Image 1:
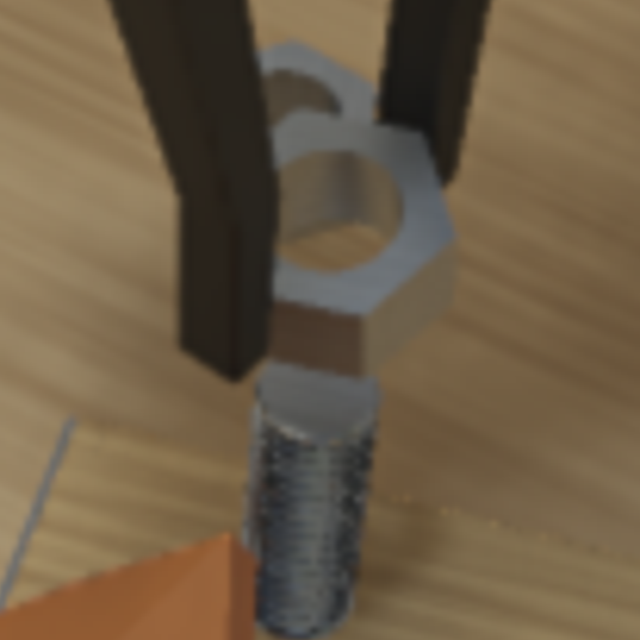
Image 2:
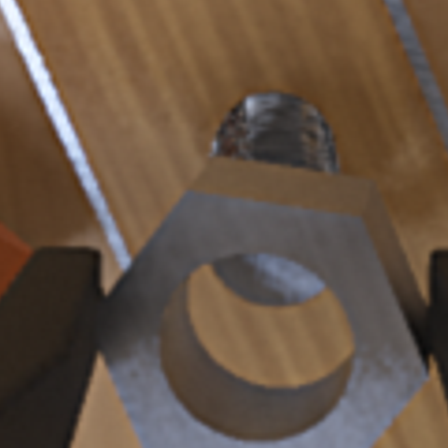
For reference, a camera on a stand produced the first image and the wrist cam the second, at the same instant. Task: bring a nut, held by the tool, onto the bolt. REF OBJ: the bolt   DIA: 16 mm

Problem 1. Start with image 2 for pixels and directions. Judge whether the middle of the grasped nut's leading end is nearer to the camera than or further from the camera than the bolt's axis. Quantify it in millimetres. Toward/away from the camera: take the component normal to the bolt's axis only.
0 mm

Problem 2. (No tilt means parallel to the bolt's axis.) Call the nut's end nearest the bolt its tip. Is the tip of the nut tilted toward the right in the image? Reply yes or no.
yes
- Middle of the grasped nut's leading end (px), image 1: (331, 279)
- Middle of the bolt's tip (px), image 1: (318, 389)
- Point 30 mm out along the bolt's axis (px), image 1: (337, 222)
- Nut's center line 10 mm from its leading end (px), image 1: (330, 229)
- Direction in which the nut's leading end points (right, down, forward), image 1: [0.09, 0.44, 0.90]
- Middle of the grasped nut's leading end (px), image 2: (277, 300)
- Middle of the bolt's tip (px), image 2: (275, 239)
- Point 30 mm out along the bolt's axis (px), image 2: (277, 332)
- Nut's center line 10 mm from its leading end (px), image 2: (261, 335)
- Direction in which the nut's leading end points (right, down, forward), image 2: [0.15, -0.17, 0.97]
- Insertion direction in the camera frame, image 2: [0.00, -0.17, 0.98]
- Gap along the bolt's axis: 20 mm
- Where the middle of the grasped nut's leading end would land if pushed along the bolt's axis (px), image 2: (276, 240)
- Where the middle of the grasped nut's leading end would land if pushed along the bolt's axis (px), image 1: (319, 389)

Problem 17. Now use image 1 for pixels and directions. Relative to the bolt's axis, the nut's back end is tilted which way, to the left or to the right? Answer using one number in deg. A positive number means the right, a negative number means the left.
-4

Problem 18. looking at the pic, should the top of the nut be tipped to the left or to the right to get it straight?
right
